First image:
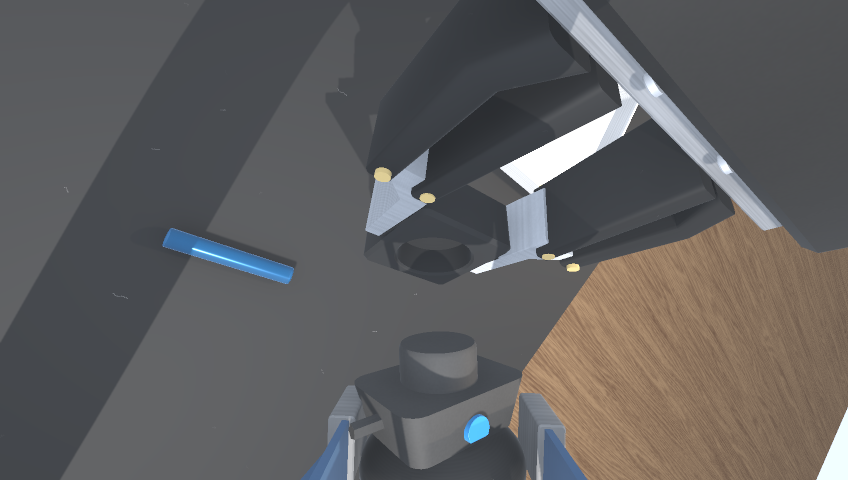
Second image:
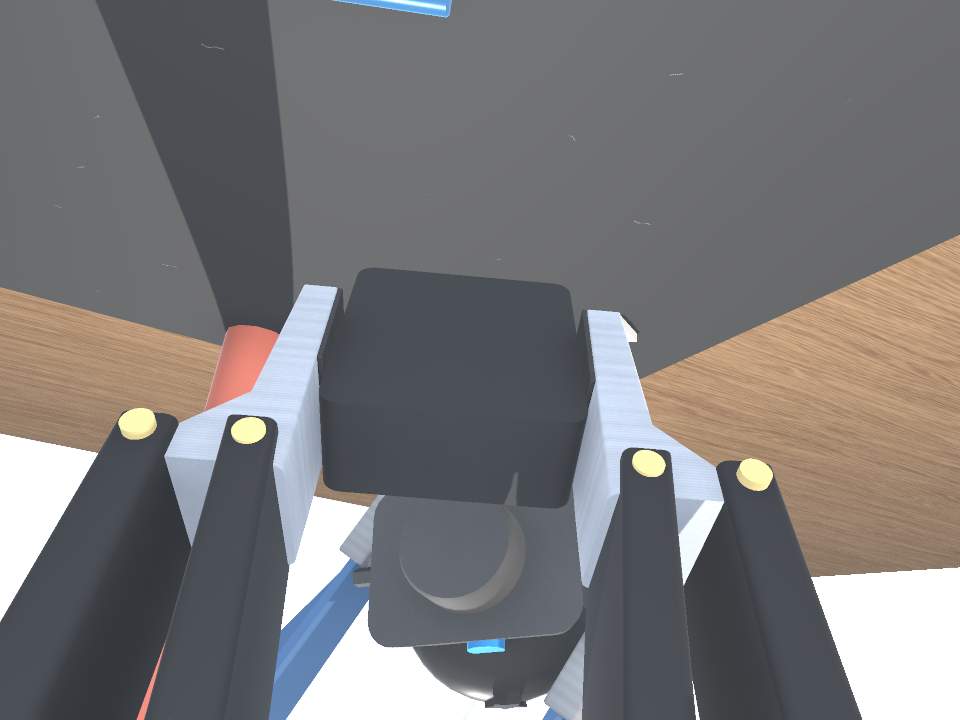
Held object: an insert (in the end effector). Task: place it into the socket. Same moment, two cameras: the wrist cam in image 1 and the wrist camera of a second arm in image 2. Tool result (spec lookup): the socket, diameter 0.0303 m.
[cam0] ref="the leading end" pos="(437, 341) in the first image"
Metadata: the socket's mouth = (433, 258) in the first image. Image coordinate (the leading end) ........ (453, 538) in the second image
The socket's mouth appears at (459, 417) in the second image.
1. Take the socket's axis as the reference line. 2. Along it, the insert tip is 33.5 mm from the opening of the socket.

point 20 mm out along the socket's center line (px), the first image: (432, 305)
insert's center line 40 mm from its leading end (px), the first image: (441, 454)
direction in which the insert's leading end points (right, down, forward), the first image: [-0.04, -1.00, -0.01]
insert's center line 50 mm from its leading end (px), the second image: (512, 593)
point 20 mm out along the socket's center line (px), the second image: (452, 489)
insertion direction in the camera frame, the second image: [0.09, -0.82, -0.57]
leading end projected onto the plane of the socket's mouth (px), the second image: (464, 423)
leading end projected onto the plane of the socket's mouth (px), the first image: (439, 257)
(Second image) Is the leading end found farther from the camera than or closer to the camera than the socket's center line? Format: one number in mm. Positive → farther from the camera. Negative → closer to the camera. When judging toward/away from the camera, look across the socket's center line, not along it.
-2
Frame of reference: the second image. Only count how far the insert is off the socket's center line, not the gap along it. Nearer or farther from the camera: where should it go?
farther
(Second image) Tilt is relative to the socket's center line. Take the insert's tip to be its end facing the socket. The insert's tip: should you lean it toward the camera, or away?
away
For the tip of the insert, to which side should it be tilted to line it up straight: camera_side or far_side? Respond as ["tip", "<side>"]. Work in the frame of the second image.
["tip", "far_side"]
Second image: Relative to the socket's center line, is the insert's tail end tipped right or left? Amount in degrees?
right, 21°
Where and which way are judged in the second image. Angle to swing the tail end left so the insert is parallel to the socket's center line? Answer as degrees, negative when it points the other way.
21
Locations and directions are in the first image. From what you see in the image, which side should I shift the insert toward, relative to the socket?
The left
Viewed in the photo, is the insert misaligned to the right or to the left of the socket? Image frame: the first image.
Right
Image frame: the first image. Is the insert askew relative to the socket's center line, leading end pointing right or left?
left
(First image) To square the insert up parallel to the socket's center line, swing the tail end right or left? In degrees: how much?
left, 3°
